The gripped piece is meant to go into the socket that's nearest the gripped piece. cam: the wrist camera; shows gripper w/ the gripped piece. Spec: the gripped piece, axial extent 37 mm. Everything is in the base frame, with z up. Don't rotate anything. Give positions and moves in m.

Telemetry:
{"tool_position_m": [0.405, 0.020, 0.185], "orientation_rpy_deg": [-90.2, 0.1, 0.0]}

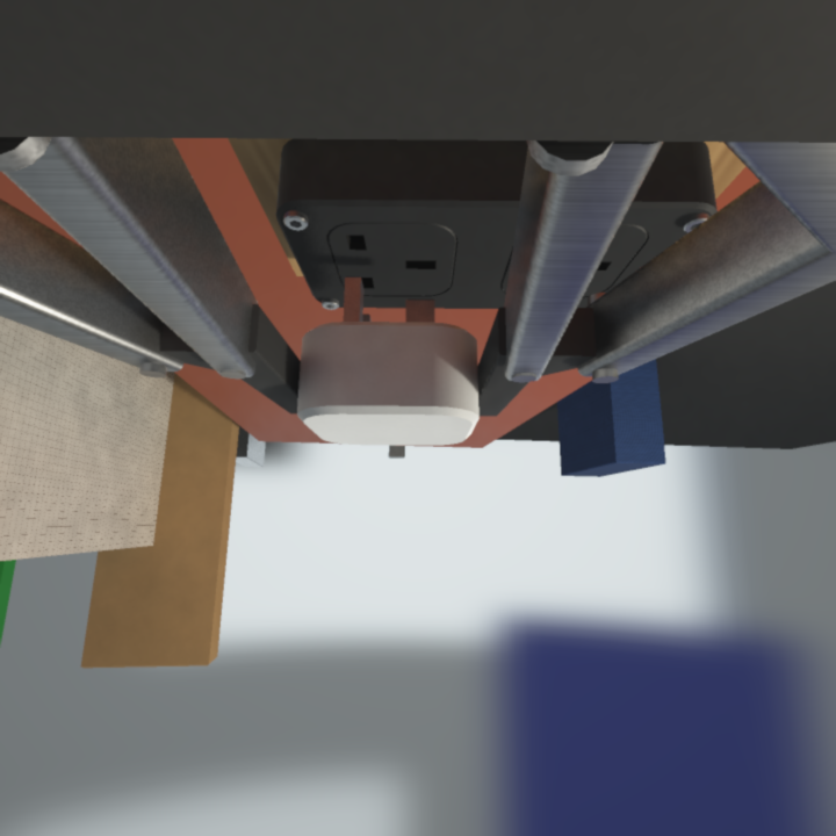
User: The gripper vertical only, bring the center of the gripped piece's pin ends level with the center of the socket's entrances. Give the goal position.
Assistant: [0.405, 0.020, 0.174]
